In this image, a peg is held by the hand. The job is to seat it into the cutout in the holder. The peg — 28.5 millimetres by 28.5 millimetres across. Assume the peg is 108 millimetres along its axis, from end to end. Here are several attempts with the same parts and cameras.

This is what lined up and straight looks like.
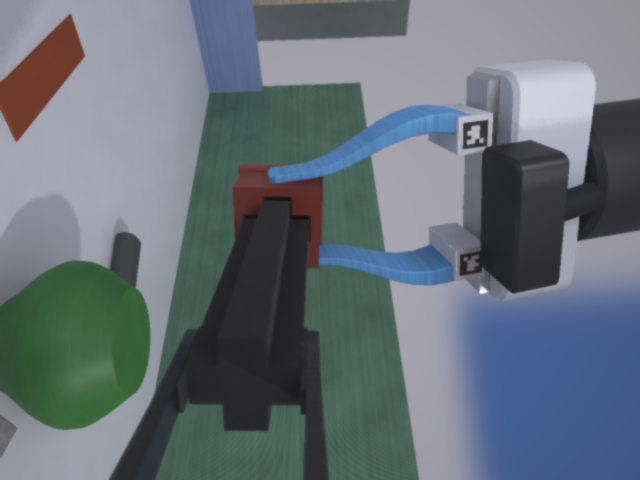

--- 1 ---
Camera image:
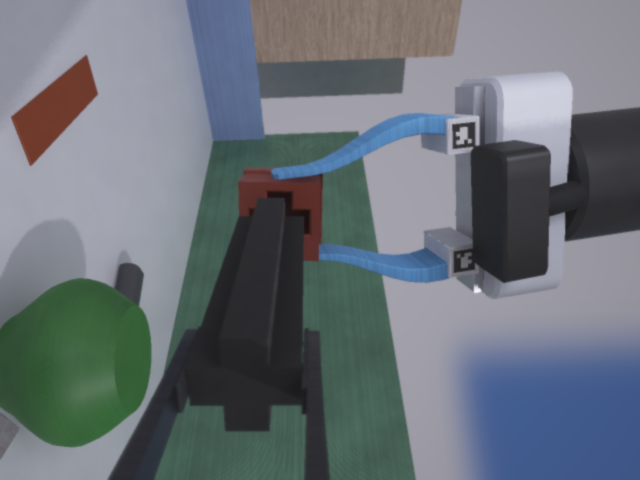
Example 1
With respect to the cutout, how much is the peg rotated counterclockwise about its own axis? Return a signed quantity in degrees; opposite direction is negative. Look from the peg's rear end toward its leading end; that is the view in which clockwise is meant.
0
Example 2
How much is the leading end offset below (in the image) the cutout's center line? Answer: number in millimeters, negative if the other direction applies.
-1.4
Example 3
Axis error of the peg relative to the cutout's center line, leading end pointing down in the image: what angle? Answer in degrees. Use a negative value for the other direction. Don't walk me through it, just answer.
-7
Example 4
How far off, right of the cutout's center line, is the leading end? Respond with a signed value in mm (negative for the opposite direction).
-2.1
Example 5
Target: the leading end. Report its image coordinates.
x=271, y=228
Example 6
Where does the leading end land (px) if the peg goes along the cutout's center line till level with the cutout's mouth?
x=274, y=219
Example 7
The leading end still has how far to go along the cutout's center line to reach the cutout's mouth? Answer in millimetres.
Unclear from nearly end-on: roughly 10 to 36 mm. A side view would settle it.
